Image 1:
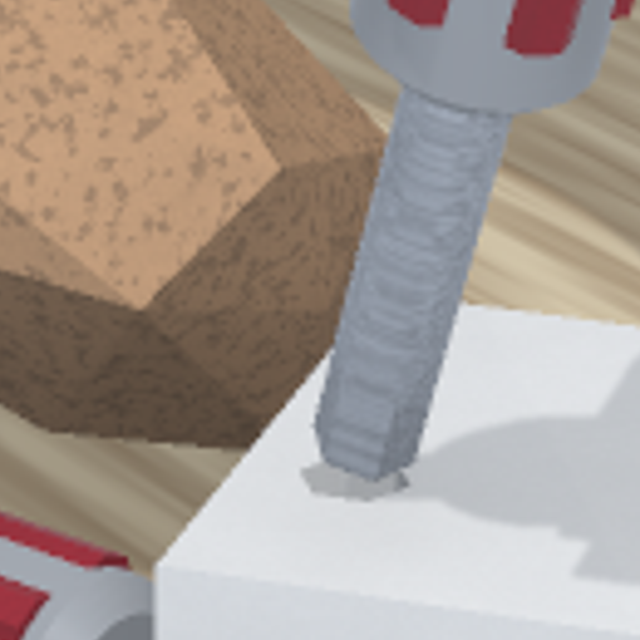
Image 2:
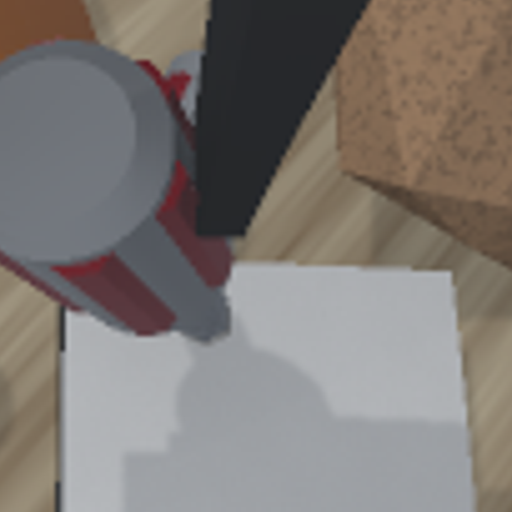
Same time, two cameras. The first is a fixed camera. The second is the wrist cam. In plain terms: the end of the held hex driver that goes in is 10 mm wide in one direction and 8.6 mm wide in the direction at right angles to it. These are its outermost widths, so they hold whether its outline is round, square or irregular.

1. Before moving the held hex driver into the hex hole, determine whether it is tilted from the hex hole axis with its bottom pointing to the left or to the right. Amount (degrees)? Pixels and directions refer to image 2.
10° right
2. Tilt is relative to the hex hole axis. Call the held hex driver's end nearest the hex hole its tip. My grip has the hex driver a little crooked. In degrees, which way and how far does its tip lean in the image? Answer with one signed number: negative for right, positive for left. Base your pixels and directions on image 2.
-10°
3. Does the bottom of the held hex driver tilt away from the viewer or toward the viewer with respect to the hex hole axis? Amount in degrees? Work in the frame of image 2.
18° away
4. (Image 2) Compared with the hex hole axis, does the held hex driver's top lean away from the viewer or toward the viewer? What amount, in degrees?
18° toward
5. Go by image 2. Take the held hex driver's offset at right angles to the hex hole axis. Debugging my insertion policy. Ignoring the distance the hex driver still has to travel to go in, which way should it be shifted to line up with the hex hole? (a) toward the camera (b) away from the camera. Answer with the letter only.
b
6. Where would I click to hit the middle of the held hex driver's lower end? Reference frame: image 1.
(362, 449)
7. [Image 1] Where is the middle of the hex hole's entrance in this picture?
(355, 478)
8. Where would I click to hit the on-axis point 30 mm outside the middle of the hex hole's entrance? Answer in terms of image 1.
(364, 173)
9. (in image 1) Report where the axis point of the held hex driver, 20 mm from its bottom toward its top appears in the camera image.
(407, 285)
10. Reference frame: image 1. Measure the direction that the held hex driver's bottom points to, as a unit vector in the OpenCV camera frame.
[-0.24, 0.77, 0.59]
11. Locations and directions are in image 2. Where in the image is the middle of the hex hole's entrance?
(204, 319)
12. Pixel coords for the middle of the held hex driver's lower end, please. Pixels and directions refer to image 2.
(204, 315)
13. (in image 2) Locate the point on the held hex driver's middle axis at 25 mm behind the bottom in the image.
(179, 287)
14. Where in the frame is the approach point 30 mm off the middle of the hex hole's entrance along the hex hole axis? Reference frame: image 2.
(224, 235)
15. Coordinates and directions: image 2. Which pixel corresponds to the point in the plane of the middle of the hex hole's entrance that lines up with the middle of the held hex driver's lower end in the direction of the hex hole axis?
(202, 322)
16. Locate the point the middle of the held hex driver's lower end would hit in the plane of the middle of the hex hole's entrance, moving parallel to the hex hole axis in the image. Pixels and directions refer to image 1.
(361, 480)
